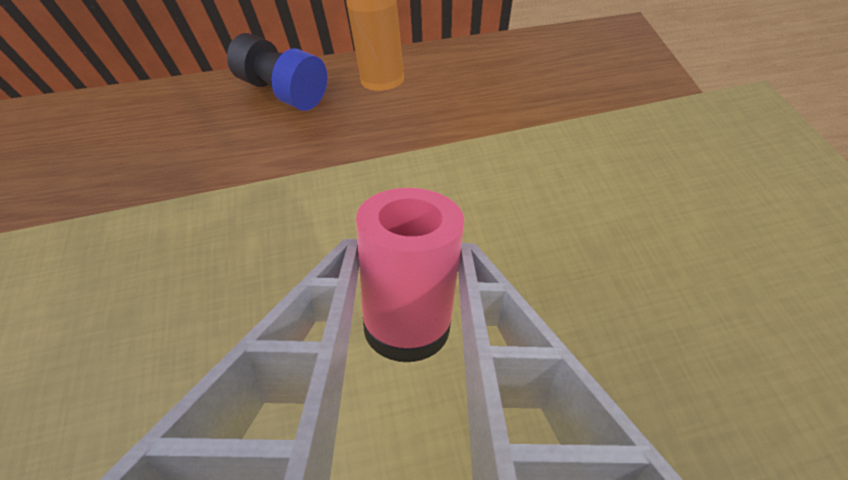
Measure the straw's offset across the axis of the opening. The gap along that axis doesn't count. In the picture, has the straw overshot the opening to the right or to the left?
It has overshot to the left.
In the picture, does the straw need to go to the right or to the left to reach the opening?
It needs to go to the right.
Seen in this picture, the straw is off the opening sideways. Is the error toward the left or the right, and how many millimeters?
Toward the left, 6 mm
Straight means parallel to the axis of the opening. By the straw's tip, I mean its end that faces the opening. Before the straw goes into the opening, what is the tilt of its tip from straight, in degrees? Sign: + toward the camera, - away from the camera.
-8°
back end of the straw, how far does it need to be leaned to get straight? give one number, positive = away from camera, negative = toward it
+8°
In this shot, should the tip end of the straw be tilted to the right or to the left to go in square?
It should be tilted to the left.
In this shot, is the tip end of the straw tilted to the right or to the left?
It's tilted to the right.
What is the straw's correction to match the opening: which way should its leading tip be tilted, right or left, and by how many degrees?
Left, 7 degrees
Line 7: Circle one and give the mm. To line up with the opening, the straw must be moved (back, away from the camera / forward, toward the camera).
Forward, toward the camera, 4 mm
